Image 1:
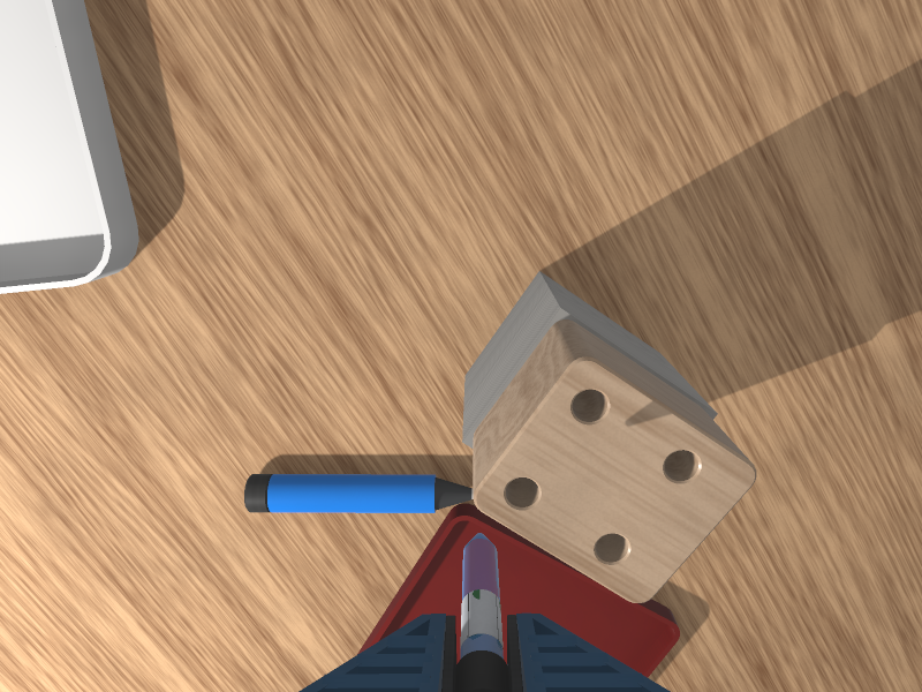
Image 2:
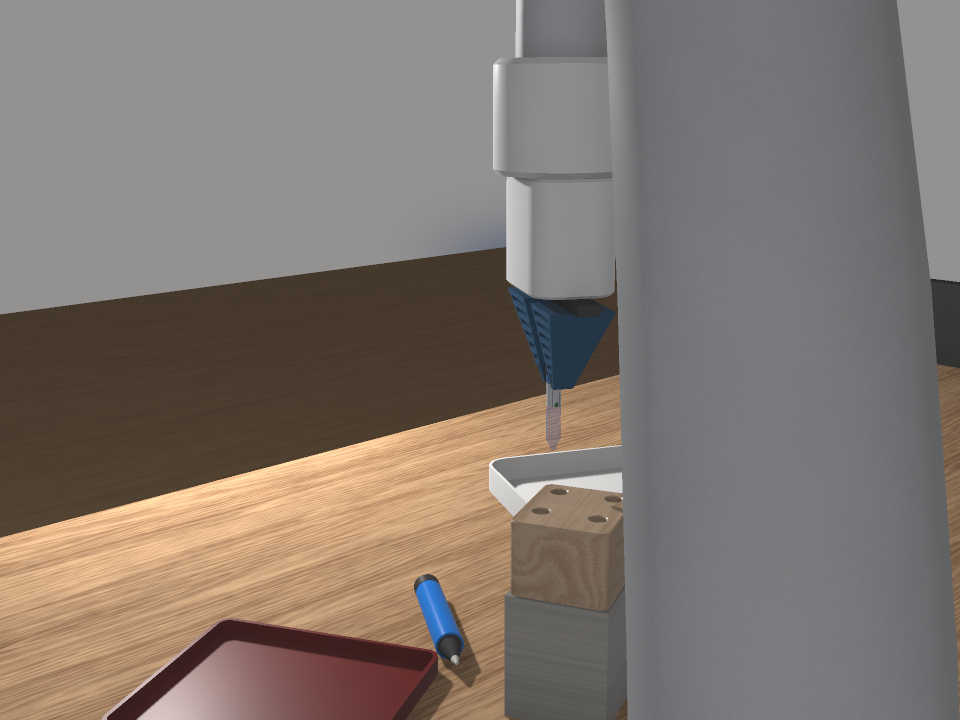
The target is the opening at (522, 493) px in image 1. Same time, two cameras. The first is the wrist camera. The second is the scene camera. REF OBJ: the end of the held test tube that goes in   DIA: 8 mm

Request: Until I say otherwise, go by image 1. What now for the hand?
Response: Move the held test tube 12 mm right. Then slide it straight in.
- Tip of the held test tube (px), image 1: (479, 536)
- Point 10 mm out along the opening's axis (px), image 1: (525, 512)
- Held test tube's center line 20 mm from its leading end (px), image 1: (480, 588)
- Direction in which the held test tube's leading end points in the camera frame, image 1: [0.02, -0.28, 0.96]
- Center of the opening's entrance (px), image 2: (559, 491)
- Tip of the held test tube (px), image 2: (553, 450)
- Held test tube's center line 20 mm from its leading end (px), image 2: (553, 415)
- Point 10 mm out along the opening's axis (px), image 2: (559, 474)
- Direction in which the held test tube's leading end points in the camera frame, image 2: [0.00, 0.97, 0.24]
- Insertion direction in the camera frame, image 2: [0.00, 0.97, 0.24]
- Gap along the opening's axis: 20 mm
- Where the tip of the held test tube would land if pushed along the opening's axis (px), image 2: (552, 484)
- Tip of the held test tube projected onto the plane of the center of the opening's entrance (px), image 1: (479, 495)

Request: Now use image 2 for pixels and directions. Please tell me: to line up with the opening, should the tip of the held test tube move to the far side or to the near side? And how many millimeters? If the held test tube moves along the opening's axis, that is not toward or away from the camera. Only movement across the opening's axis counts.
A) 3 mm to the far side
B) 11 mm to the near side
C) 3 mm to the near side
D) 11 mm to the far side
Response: B
